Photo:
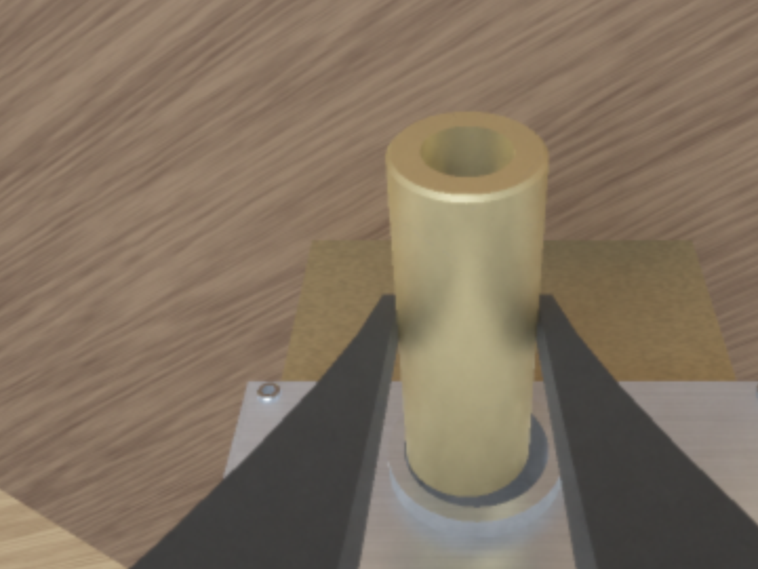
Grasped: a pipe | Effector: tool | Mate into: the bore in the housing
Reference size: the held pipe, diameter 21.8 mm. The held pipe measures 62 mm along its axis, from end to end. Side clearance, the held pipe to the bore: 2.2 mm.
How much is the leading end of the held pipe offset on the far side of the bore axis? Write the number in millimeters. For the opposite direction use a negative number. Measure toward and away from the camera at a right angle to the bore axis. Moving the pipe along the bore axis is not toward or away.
-1.2
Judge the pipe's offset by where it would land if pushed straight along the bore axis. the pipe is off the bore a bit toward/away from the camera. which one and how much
toward, 1.2 mm
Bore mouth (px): (476, 446)
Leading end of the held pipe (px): (467, 445)
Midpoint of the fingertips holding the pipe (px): (467, 309)
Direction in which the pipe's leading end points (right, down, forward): [0.00, 0.76, 0.65]
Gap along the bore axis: 1.8 mm
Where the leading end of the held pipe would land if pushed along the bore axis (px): (467, 451)
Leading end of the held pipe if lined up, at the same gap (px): (476, 440)
